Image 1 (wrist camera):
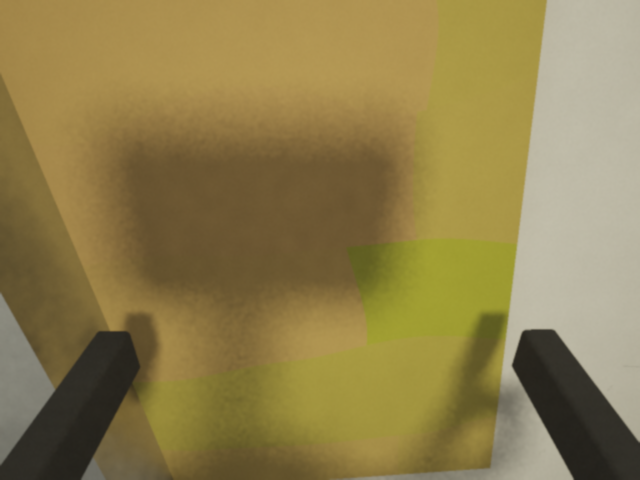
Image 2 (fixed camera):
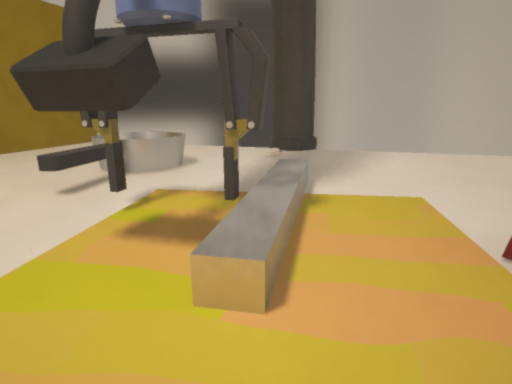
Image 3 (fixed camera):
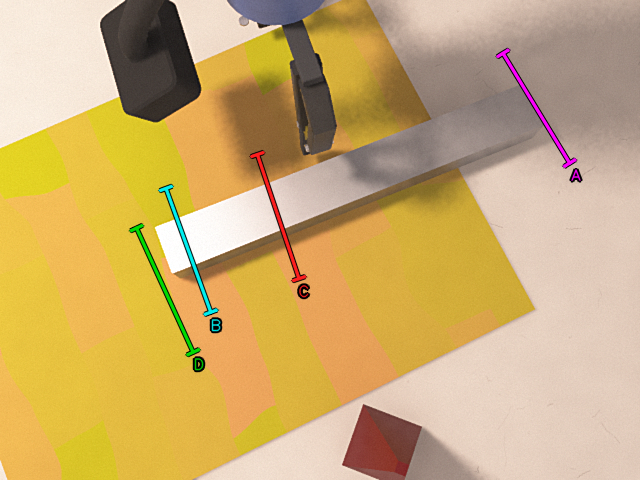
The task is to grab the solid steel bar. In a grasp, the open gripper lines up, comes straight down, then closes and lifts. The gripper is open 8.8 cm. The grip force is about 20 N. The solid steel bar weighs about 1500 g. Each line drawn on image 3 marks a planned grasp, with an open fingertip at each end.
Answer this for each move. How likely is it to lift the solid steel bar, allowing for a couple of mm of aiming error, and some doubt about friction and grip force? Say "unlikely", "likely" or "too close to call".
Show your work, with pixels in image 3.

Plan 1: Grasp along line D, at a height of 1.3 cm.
Open fingertips: [136, 228] and [193, 352]
Way in: clear.
Between the pads: nothing. They close 0.5 cm to the side of it.
Answer: unlikely
